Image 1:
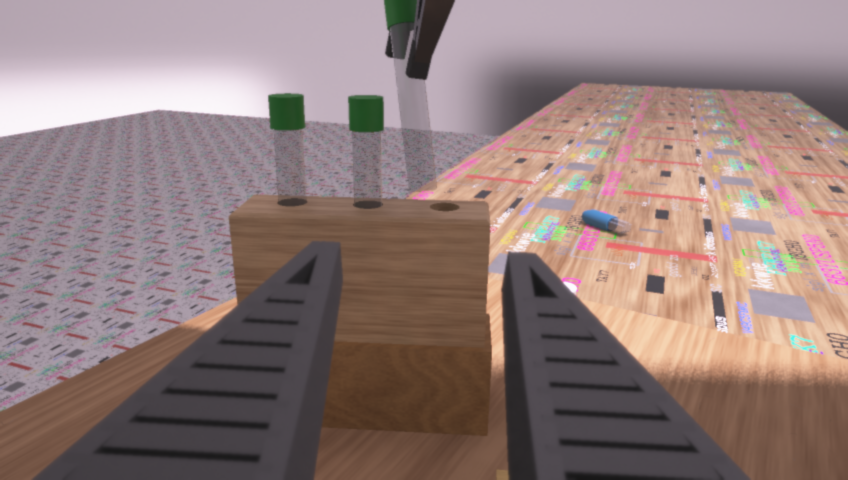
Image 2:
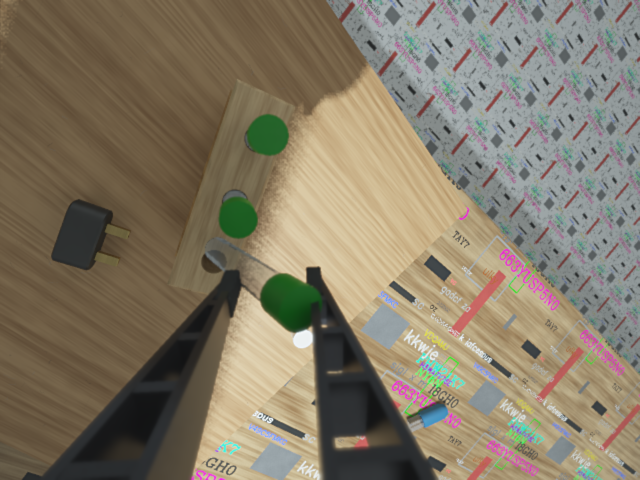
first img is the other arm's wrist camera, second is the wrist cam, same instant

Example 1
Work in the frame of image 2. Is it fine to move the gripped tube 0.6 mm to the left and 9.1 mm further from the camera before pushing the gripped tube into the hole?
No. Swing the gripped tube's tail end 18 degrees to the left and 5 degrees further from the camera, pivoting on its tip. Then make that move, and slide it straight in.
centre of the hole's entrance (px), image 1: [444, 206]
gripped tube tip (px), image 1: [423, 191]
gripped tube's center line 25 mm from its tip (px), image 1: [416, 131]
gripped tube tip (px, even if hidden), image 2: [216, 248]
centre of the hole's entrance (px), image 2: [214, 261]
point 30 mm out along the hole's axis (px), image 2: [211, 284]
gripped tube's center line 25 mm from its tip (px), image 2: [234, 261]
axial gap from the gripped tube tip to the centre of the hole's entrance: 7.0 mm
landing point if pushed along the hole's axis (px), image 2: [216, 244]
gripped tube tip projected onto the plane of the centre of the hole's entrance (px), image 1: [423, 207]
